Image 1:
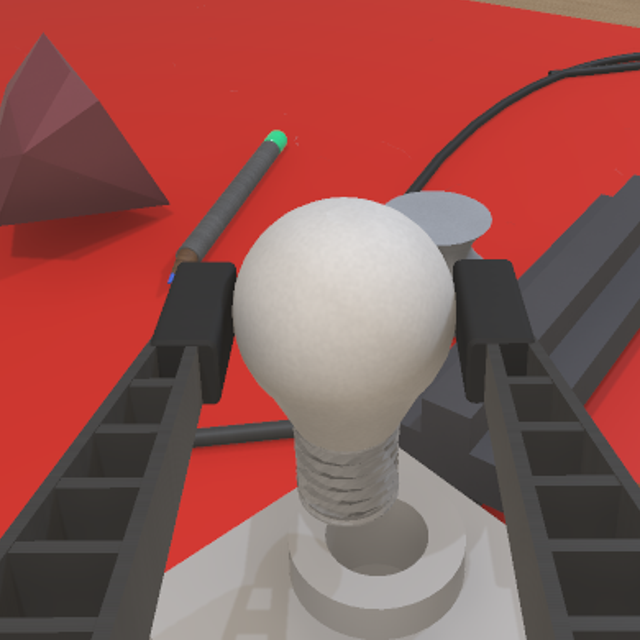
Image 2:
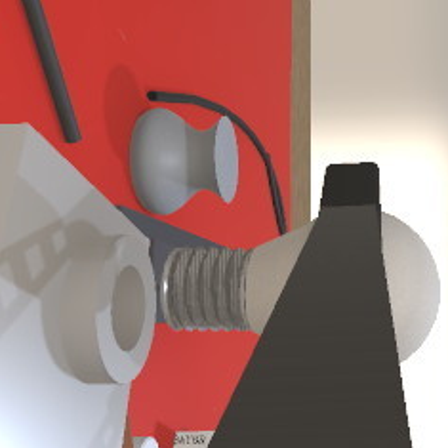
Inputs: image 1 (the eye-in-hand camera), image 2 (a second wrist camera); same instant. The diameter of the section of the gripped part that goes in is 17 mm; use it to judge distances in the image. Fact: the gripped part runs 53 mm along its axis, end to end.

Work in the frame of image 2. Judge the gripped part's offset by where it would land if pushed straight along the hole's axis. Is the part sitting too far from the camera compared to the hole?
No
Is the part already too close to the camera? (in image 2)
Yes
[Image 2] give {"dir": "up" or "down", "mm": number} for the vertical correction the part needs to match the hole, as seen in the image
{"dir": "down", "mm": 4}
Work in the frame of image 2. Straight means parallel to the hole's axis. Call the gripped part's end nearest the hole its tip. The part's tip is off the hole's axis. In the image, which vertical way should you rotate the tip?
Down
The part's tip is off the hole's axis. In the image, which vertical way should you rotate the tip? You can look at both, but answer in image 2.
Down
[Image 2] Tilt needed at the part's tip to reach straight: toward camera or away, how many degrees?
Toward, 3°
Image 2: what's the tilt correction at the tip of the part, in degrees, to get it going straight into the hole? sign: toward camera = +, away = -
+3°
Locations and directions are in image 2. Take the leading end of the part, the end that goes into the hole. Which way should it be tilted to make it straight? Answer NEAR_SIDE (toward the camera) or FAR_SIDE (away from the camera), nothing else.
NEAR_SIDE
